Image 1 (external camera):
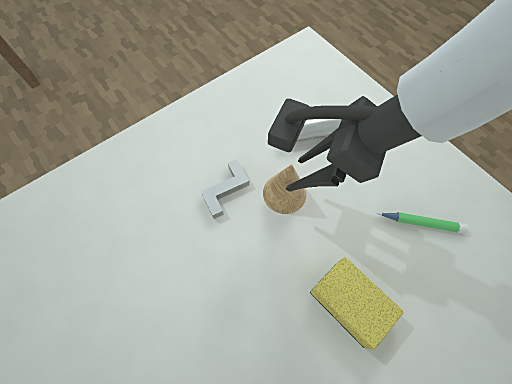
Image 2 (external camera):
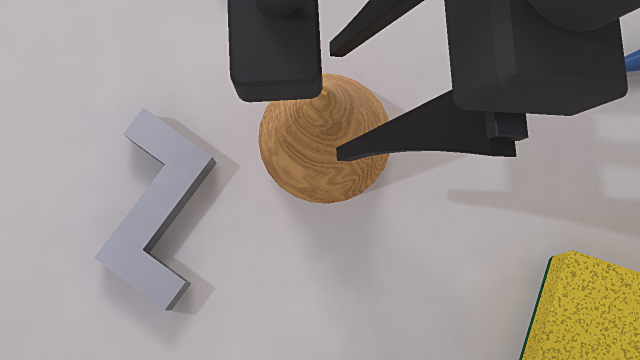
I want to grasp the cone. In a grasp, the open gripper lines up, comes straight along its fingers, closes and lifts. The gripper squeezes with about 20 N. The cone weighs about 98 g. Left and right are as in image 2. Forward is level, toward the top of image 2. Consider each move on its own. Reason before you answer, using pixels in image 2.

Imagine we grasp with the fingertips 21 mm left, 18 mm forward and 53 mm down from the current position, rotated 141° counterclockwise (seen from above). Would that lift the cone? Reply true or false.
Open fingertips: (275, 128) and (323, 62)
Their height above the table: 25 mm
Way in: a finger hits the cone at (274, 126).
Answer: false

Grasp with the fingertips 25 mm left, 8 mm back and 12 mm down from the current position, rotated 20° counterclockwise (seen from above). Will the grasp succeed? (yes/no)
Open fingertips: (270, 83) and (306, 165)
Their height above the table: 66 mm
Way in: clear.
The fingers overlap it by 39 mm from their tips.
They meet a corner or a slope.
That's too steep for friction to hold.
Answer: no

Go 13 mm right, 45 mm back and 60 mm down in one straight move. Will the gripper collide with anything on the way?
Path of the gripper's tip: (338, 102) to (362, 210)
Height above the table: 78 mm to 18 mm
After 18 mm, a finger hits the cone at (336, 84).
Answer: Yes
